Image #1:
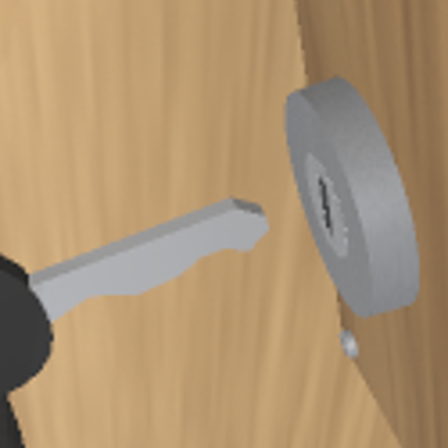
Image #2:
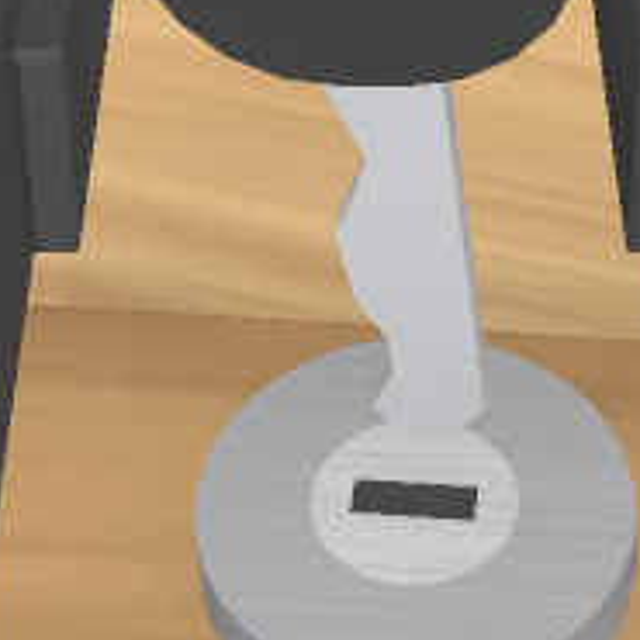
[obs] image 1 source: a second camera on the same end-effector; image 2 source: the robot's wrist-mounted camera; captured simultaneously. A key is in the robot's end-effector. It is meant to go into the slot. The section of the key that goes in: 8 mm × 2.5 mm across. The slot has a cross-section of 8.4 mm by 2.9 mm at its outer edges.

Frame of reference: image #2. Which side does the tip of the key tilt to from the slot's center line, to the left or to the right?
Right
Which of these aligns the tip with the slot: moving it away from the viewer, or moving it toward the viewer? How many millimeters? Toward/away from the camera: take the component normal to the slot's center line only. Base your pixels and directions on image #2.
0.3 mm away
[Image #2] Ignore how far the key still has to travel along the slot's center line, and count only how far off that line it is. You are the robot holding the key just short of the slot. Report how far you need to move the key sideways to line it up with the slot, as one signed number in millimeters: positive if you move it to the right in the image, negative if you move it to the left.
-1.3 mm
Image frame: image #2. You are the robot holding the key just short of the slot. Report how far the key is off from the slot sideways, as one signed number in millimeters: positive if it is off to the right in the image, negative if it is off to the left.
+1.3 mm
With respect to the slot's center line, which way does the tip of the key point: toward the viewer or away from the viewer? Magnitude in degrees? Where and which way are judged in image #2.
1° toward
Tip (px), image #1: [264, 217]
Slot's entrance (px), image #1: [325, 205]
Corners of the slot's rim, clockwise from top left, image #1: [318, 172], [326, 185], [333, 237], [325, 224]
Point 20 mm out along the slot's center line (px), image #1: [168, 255]
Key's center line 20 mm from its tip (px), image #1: [113, 273]
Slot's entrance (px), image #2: [414, 499]
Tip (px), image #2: [430, 424]
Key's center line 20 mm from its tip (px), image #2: [396, 195]
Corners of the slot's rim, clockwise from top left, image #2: [355, 478], [478, 486], [474, 521], [349, 512]
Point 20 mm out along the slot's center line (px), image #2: [402, 283]
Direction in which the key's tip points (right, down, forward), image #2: [0.12, 0.84, 0.53]
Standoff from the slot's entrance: 7.5 mm
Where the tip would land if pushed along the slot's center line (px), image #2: [433, 502]
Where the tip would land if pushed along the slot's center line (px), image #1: [325, 197]
